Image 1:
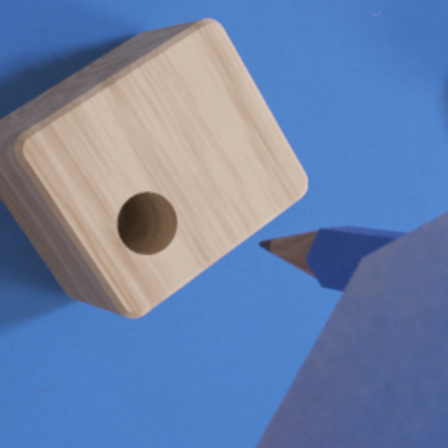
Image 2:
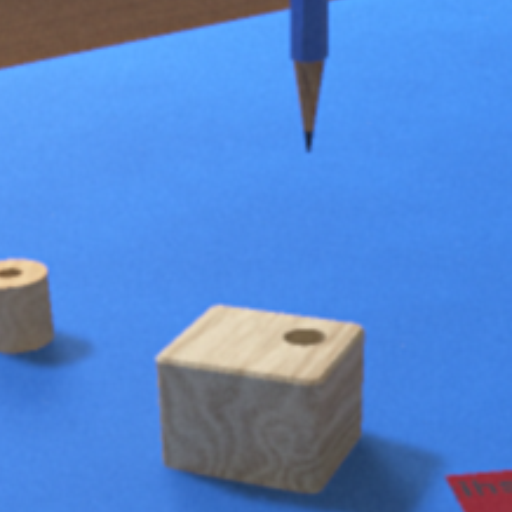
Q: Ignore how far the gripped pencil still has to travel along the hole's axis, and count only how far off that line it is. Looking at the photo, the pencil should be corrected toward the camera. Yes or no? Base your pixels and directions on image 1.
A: No
